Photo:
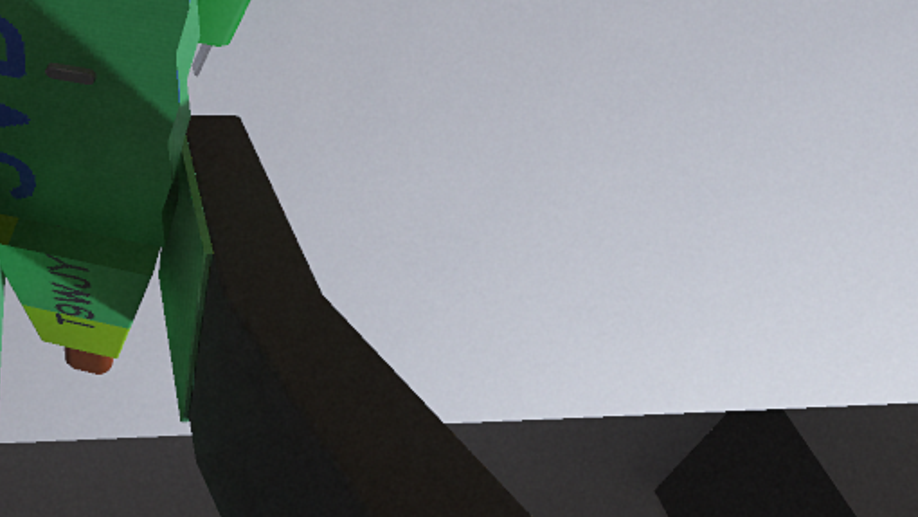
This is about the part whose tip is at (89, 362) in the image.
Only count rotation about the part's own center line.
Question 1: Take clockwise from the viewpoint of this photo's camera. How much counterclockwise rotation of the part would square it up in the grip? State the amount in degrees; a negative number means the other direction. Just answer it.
+17

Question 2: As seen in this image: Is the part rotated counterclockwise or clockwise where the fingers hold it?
clockwise
